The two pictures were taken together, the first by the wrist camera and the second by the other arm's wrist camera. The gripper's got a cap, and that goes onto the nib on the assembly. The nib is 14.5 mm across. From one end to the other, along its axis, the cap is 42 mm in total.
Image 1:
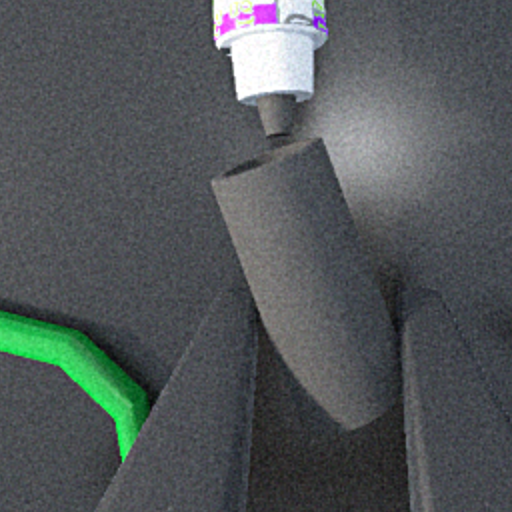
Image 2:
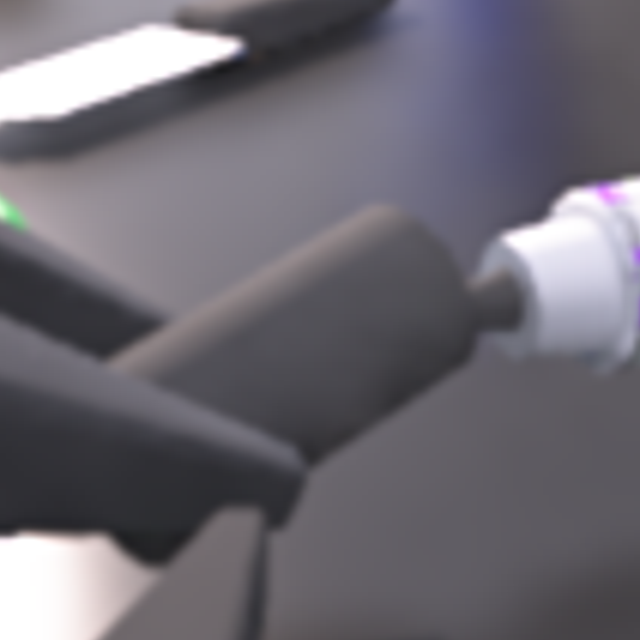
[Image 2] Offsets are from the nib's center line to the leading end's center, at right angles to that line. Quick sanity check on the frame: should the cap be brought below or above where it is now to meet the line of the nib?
Below

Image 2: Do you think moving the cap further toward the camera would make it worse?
No

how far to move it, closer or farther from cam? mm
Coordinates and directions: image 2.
closer, 1.0 mm

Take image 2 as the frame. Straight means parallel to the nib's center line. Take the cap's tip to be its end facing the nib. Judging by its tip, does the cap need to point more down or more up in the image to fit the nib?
down

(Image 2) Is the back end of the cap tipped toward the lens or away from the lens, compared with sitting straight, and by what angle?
Toward the lens, 9°

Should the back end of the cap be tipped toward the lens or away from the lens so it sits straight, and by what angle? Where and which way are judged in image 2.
Away from the lens, 9°

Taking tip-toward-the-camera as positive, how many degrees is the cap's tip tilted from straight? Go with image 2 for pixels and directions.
-9 degrees
